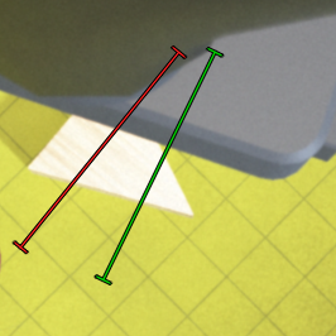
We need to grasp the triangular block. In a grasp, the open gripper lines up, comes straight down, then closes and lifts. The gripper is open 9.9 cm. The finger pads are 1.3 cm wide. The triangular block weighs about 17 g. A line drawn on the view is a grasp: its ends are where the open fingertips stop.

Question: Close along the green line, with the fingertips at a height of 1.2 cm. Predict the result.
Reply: It's held firmly, and lifts cleanly.
